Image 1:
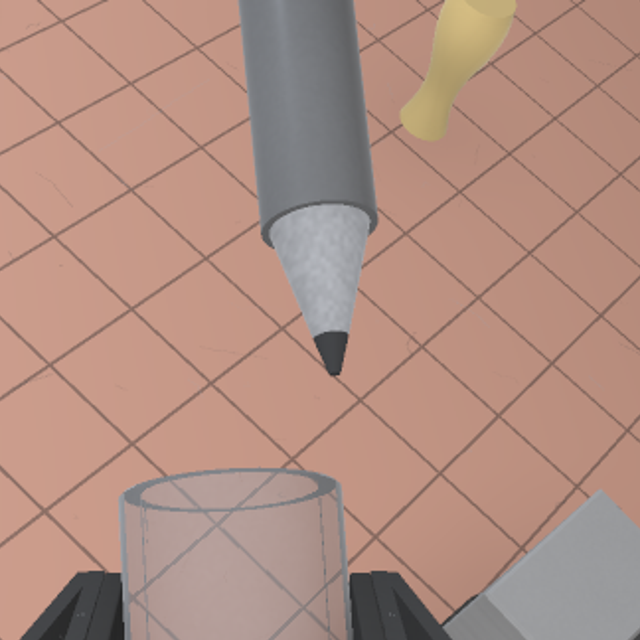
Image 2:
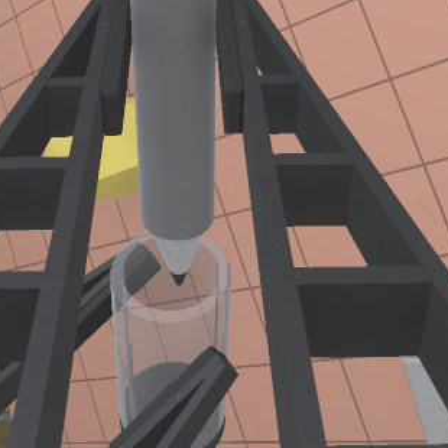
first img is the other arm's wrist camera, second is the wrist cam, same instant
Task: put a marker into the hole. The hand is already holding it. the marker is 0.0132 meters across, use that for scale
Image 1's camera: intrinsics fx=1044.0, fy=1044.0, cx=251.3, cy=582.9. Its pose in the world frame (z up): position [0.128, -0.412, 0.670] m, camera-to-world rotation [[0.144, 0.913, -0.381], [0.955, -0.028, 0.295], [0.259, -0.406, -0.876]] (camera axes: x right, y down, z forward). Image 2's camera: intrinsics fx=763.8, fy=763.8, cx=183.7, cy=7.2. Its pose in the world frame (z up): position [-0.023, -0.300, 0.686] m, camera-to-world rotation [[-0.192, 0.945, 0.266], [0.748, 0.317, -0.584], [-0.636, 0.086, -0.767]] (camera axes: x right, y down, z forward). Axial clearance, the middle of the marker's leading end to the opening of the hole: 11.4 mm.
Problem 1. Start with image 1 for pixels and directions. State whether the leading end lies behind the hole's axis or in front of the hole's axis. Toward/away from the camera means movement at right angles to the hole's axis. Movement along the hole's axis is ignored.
In front
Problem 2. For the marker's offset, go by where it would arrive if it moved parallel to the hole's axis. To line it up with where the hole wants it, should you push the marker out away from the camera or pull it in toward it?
Push out
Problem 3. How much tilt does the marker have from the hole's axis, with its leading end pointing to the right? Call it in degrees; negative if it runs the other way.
1.8
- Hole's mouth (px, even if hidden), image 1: (230, 492)
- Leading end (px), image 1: (334, 374)
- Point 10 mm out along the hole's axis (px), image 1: (224, 406)
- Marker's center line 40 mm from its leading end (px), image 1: (299, 36)
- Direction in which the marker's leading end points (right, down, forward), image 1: [0.09, 0.99, -0.11]
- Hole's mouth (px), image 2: (170, 270)
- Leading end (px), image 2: (179, 282)
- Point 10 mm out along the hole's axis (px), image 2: (170, 235)
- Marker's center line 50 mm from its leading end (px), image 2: (174, 52)
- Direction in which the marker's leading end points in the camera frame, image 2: [0.01, 0.89, 0.45]
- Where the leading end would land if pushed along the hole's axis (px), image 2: (179, 324)
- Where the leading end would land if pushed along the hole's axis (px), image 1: (342, 475)
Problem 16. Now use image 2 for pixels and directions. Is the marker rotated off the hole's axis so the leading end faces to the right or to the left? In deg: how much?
Right, 0.5 degrees
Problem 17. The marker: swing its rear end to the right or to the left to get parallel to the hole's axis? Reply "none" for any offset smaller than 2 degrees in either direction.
none
